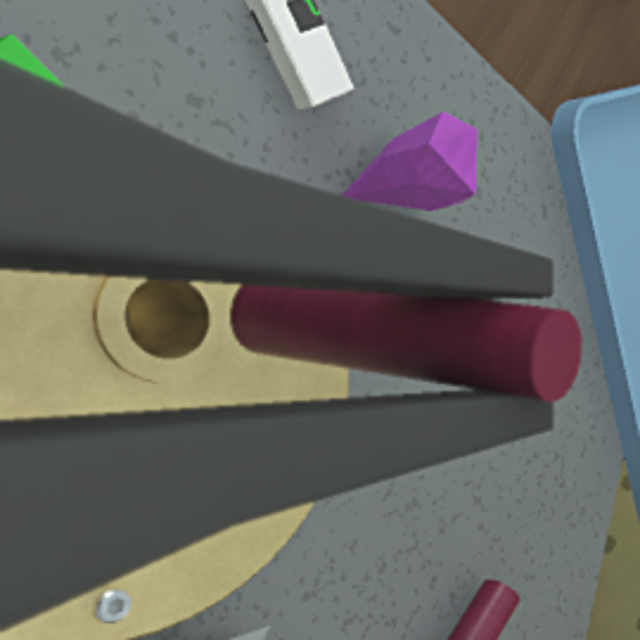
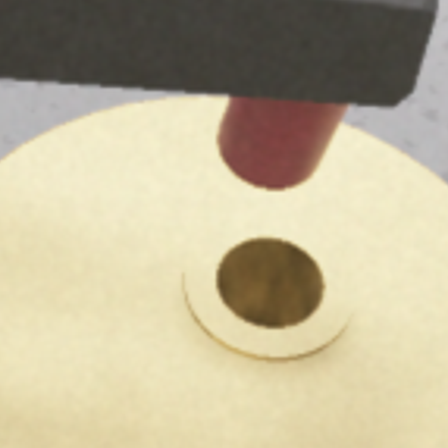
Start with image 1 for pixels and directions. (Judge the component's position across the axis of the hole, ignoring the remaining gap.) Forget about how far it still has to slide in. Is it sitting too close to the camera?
Yes
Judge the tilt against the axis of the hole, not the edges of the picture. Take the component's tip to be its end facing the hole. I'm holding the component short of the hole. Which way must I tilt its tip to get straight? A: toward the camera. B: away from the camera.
B
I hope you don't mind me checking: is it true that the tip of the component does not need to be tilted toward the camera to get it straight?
Yes
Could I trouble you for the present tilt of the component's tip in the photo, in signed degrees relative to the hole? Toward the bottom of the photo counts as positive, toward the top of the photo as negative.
-7°
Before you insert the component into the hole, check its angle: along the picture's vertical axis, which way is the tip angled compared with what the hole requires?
Up
